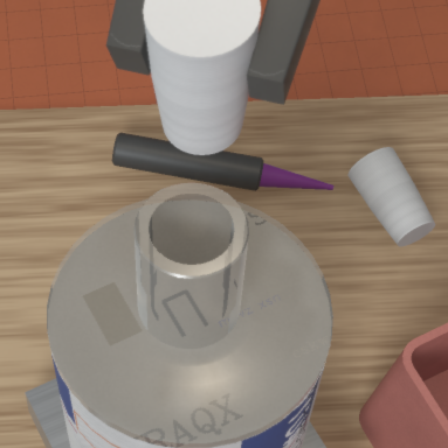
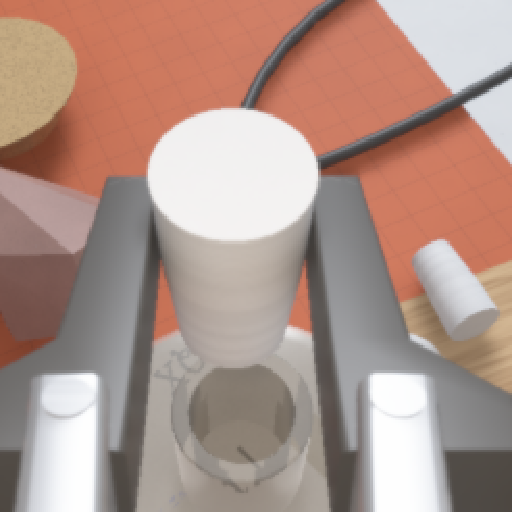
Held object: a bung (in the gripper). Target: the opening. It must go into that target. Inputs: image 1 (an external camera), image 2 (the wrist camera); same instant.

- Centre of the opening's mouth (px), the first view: (191, 228)
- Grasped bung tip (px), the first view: (202, 120)
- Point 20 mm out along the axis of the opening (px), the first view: (193, 174)
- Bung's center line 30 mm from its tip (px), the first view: (201, 20)
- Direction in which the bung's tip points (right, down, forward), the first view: [0.08, 0.42, 0.90]
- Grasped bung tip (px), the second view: (233, 320)
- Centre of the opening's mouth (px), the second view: (242, 411)
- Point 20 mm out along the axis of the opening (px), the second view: (242, 368)
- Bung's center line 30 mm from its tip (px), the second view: (233, 186)
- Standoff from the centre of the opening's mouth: 38.0 mm
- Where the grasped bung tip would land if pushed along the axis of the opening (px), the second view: (233, 410)
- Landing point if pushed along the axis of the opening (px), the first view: (197, 230)
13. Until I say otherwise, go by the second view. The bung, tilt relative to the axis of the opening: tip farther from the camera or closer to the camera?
Closer
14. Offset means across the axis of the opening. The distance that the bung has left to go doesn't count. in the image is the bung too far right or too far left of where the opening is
too far left
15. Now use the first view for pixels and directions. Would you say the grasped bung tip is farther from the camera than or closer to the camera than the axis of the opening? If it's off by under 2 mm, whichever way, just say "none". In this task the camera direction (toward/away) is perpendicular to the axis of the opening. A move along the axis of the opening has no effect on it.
none
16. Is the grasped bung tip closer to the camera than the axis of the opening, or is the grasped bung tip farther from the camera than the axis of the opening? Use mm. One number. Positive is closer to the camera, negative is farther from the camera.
0.4
